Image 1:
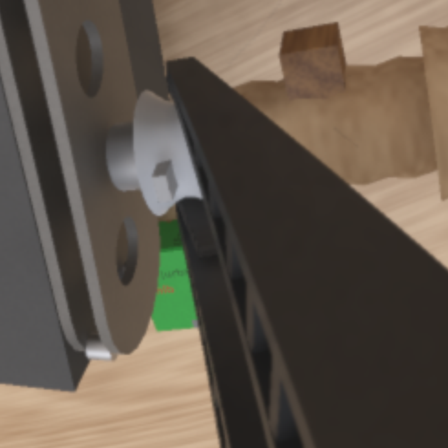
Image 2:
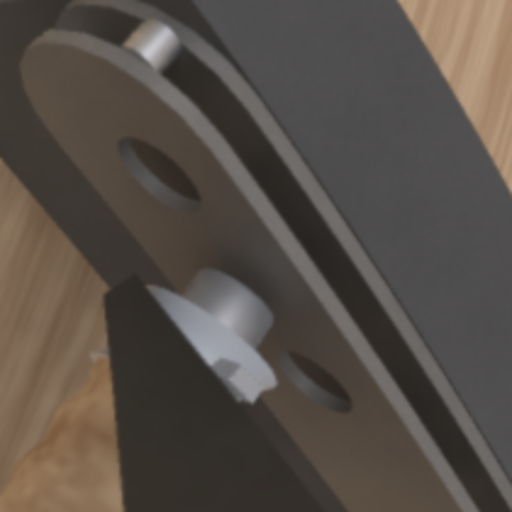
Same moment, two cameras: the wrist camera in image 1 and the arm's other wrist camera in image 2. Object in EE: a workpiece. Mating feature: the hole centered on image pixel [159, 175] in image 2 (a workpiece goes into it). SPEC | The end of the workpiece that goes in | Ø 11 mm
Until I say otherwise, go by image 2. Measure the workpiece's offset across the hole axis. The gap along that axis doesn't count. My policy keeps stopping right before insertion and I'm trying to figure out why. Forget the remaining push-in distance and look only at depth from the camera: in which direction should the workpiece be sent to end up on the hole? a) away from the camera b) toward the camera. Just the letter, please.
b
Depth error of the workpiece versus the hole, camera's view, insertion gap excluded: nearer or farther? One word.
farther
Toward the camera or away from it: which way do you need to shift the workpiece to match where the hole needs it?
Toward
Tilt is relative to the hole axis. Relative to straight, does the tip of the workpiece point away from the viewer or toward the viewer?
toward
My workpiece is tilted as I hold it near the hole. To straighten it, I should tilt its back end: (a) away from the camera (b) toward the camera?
b
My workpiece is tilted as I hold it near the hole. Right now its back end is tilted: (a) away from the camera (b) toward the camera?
a
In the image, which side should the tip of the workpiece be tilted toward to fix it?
Right
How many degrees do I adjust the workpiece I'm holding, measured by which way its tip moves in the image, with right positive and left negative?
3.9°
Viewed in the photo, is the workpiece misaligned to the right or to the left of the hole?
Right
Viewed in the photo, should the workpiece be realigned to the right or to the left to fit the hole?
Left
